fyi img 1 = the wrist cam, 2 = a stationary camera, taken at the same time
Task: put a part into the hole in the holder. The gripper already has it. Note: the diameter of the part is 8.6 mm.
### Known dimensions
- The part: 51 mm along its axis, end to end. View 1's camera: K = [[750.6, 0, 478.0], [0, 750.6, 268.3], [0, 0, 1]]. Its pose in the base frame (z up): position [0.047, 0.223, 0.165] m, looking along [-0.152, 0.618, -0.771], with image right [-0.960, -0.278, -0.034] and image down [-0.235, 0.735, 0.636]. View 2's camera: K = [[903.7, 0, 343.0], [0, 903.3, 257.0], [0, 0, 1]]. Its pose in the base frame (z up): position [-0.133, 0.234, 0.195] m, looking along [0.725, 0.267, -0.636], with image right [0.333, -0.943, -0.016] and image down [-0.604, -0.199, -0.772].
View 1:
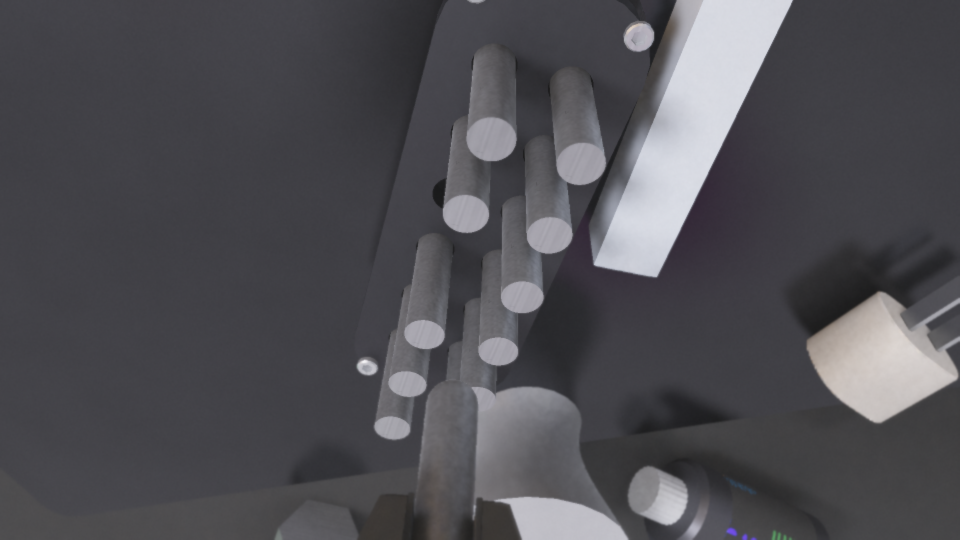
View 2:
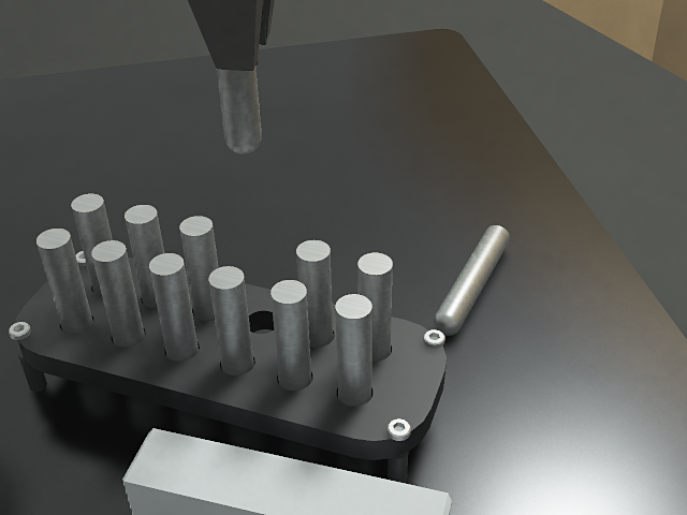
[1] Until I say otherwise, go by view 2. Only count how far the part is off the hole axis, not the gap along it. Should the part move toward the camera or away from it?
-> away

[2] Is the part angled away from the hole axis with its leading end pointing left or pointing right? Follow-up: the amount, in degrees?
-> 0 degrees
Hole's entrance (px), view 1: (452, 194)
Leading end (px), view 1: (453, 386)
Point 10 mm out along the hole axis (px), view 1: (449, 220)
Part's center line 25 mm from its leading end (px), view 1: (443, 518)
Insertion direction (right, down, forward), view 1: [0.03, -0.64, 0.77]
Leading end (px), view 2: (244, 150)
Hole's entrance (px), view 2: (262, 322)
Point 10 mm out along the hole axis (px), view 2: (259, 295)
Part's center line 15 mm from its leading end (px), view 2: (238, 94)
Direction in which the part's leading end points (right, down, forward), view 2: [0.02, 0.77, 0.64]
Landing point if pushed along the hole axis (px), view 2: (262, 331)
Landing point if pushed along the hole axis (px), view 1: (469, 192)
